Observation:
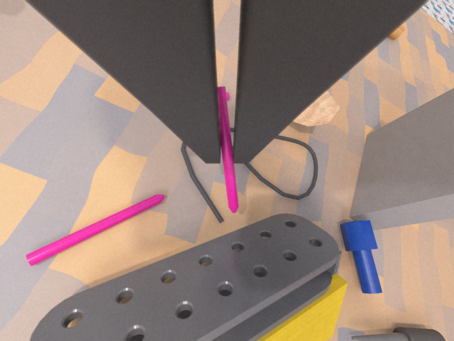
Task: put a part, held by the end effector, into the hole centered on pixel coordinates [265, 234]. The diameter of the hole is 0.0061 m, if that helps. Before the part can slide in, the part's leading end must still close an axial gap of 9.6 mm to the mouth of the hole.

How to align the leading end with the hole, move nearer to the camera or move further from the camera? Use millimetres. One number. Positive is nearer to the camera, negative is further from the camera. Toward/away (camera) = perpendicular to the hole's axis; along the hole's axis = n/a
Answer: 5.0
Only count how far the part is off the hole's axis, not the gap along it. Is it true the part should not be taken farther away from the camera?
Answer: Yes
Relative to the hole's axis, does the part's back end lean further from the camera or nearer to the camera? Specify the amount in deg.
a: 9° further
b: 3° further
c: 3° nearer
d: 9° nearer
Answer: a
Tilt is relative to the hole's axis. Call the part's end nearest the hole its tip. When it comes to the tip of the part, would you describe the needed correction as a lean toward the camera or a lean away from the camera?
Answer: Away
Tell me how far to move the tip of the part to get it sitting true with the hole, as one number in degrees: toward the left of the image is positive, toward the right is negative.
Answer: 8°
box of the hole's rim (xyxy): [260, 230, 271, 237]
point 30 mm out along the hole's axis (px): (269, 186)
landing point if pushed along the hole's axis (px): (234, 226)
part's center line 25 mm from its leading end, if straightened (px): (234, 171)
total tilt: 12°
